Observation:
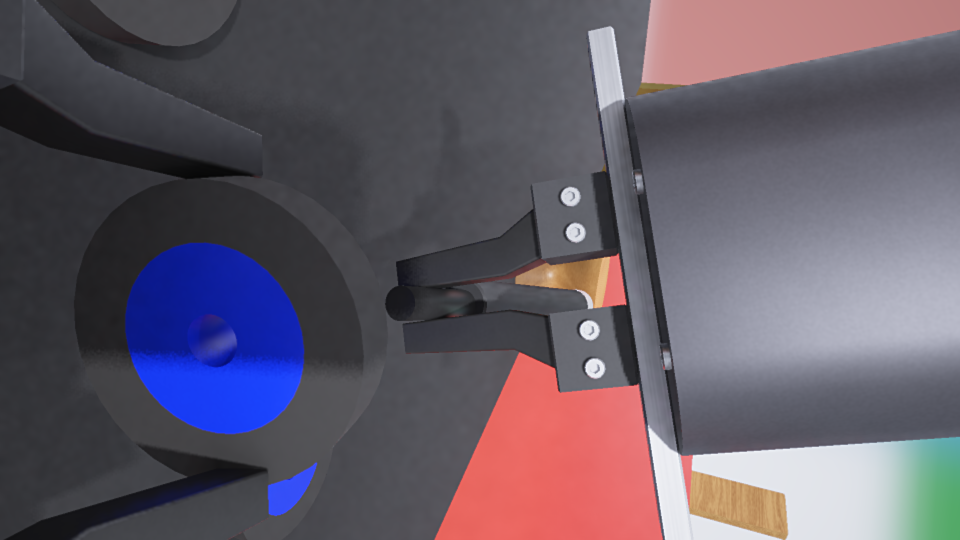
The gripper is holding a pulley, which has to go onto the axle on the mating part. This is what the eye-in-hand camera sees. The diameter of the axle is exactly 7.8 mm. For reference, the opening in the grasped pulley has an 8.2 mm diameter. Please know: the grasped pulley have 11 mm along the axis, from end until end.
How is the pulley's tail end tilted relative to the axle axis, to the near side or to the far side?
Near side
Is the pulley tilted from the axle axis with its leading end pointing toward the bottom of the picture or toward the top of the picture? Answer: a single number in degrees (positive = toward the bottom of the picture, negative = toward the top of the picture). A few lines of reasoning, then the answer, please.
Leading end at (252, 321)
10 mm back along its center line: (214, 339)
If it were straight, that would be at (200, 322)
The difference has a component of 17.6 px toward the bottom of the picture
At about 6.74 px/mm, that's 17.6 / 6.74 = 2.6 mm
Its tail end leans asin(2.6 / 10) = 15° that way, so its leading end points toward the top of the picture
Answer: -15
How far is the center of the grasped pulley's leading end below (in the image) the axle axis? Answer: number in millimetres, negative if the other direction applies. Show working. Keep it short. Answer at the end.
Leading end at (252, 321), axle at (399, 303)
Gap along the axis ≈ 37.4 mm
Pushed straight on, it lands at (383, 318)
Its miss has a component of 14.7 px toward the bottom of the picture
Scale that way ≈ 4.53 px/mm
Offset = 14.7 / 4.53 = 3.2 mm
Answer: 3.2
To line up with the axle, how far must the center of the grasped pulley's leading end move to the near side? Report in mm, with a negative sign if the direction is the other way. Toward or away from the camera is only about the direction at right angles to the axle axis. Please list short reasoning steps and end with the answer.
Leading end at (252, 321), axle at (399, 303)
Gap along the axis ≈ 37.4 mm
Pushed straight on, it lands at (383, 318)
Its miss has a component of 16.0 px to the far side
Scale that way ≈ 3.77 px/mm
Offset = 16.0 / 3.77 = 4.2 mm
Answer: 4.2
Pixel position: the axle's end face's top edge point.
(400, 285)
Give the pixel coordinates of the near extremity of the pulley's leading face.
(387, 311)
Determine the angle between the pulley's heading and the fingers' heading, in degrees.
20°
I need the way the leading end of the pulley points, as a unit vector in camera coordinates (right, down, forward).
[0.20, -0.19, 0.96]
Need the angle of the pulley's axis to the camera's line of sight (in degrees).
36°
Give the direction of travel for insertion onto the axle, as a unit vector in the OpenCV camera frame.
[0.44, 0.07, 0.90]
